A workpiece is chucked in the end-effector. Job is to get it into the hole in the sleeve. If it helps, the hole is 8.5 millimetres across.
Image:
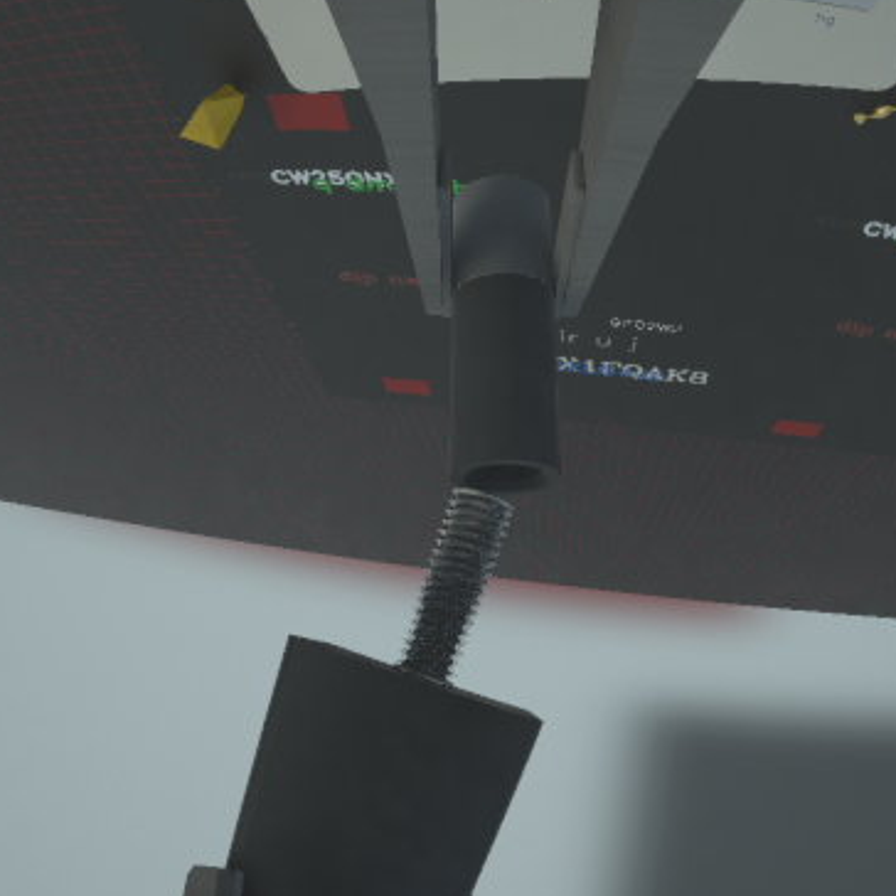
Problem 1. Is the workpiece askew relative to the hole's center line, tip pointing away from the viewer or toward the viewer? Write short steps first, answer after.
If it were straight, the workpiece would be seen about 74° from end-on
It's seen about 78° from end-on
Its rear end leans 78 - 74 = 4° away from the viewer, so its tip points toward the viewer
Answer: toward
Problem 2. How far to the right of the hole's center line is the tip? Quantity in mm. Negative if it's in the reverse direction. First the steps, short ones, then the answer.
Tip at [483, 497], hole at [505, 478]
Gap along the axis ≈ 1.3 mm
Pushed straight in, it lands at [483, 487]
Its miss has a component of 21.5 px to the left
Scale that way ≈ 8.32 px/mm
Offset = 21.5 / 8.32 = 2.6 mm
Answer: -2.6
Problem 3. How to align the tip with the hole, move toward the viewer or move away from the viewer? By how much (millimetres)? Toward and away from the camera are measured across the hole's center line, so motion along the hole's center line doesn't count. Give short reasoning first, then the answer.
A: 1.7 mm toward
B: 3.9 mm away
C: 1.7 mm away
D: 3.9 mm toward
Tip at [483, 497], hole at [505, 478]
Gap along the axis ≈ 1.3 mm
Pushed straight in, it lands at [483, 487]
Its miss has a component of 9.6 px away from the viewer
Scale that way ≈ 2.47 px/mm
Offset = 9.6 / 2.47 = 3.9 mm
Answer: D
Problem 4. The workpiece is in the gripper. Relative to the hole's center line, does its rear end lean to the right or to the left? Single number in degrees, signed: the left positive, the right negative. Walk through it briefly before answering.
Tip at [483, 497]
30 mm back along its center line: [403, 732]
If it were straight, that would be at [483, 747]
The difference has a component of 80.8 px to the left
At about 8.58 px/mm, that's 80.8 / 8.58 = 9.4 mm
Its rear end leans asin(9.4 / 30) = 18° that way, so its tip points to the right
Answer: 18
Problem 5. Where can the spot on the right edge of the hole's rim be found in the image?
[541, 478]
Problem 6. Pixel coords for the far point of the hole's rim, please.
[505, 488]
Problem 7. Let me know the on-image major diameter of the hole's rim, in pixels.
72
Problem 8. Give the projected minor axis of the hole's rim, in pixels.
22
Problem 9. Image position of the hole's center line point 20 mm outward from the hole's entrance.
[506, 648]
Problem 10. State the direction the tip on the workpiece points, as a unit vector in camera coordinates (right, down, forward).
[0.32, -0.92, 0.24]
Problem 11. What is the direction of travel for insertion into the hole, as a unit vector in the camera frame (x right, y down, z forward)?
[0.01, -0.94, 0.33]
